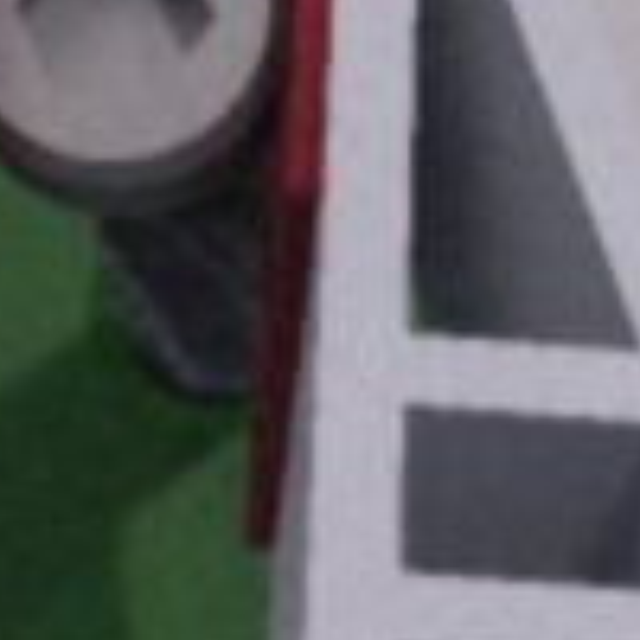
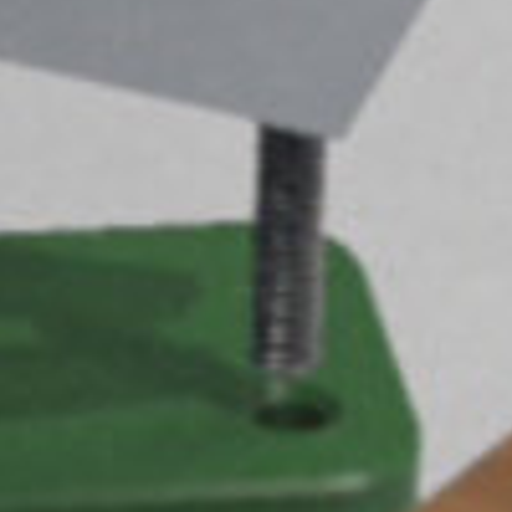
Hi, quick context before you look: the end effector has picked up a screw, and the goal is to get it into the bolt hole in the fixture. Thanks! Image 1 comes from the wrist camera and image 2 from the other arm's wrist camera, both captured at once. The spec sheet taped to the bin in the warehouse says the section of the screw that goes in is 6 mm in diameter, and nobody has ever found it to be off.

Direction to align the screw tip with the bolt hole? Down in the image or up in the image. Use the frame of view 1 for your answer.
up

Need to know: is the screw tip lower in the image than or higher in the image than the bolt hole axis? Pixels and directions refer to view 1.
lower

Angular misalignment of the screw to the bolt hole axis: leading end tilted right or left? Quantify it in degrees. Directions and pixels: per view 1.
6° right
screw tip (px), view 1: (221, 307)
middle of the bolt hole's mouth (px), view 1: (218, 308)
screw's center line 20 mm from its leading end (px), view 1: (170, 165)
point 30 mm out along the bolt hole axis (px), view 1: (257, 106)
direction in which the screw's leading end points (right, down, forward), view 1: [0.03, 0.30, 0.95]
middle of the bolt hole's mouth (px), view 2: (290, 407)
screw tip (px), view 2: (283, 363)
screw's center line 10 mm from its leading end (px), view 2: (287, 246)
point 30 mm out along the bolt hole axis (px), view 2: (307, 64)
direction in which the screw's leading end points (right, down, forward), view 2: [0.03, 0.86, 0.51]
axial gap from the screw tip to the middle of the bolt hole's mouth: 4 mm
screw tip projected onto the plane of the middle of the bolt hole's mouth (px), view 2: (281, 407)
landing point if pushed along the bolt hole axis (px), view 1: (216, 330)
